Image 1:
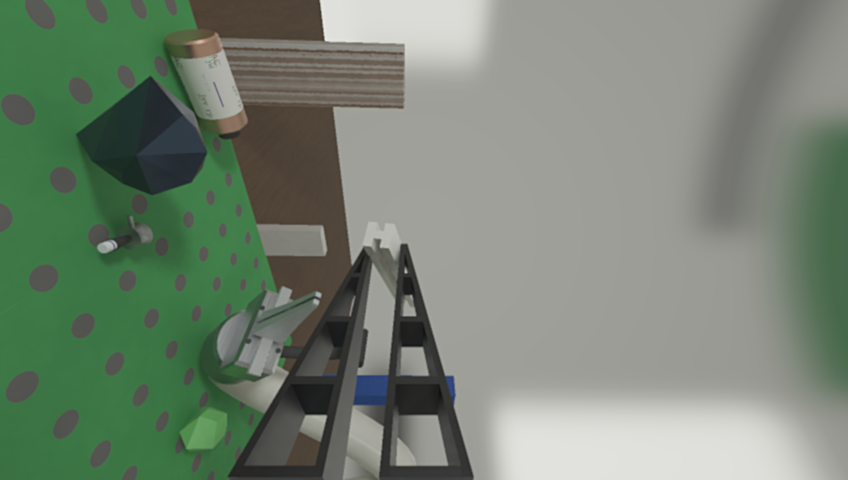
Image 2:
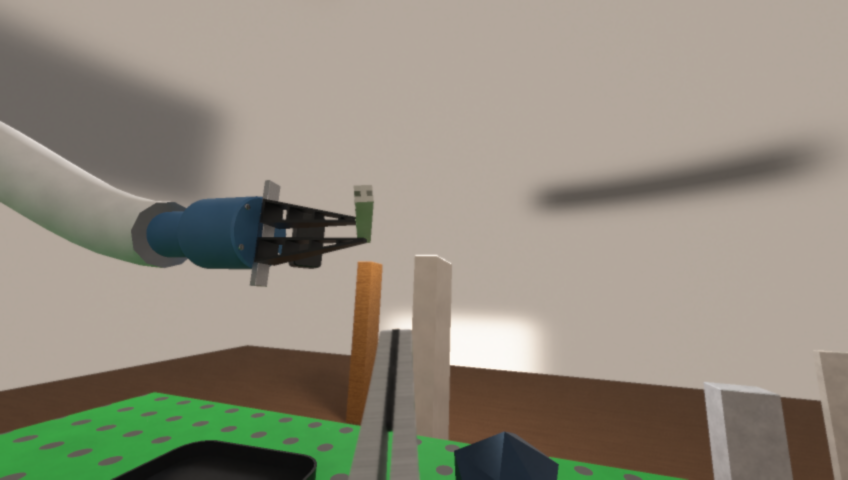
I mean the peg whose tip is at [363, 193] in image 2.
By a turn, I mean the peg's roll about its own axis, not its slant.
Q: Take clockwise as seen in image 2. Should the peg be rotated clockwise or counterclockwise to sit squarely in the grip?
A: Clockwise
